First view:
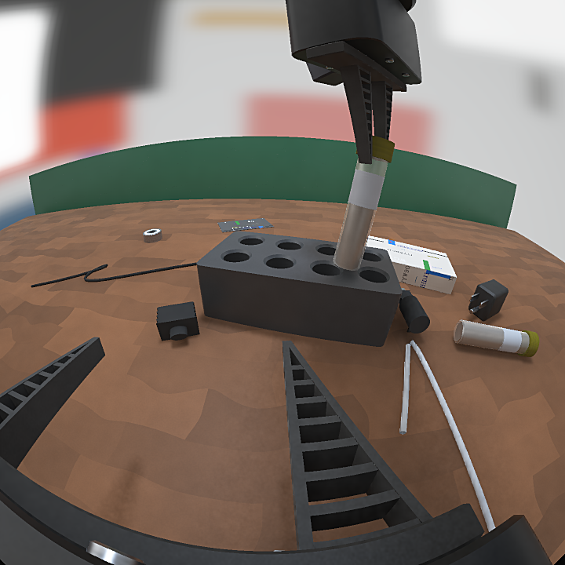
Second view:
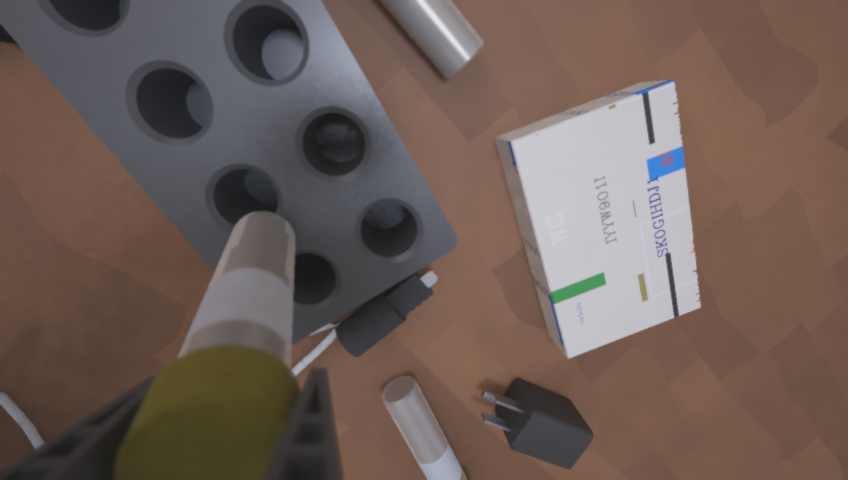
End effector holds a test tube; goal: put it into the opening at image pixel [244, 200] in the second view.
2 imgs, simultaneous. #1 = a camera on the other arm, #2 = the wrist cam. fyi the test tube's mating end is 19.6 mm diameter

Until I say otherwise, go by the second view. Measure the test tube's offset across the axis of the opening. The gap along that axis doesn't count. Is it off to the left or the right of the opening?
right
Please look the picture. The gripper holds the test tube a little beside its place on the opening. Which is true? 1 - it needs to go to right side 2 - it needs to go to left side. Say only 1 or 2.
2
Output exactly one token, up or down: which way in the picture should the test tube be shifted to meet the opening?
up
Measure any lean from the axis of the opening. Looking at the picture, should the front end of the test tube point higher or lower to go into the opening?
lower
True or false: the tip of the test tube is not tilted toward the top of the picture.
False
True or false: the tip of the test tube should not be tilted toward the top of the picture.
True
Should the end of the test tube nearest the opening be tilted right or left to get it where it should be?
right
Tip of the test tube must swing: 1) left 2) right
2
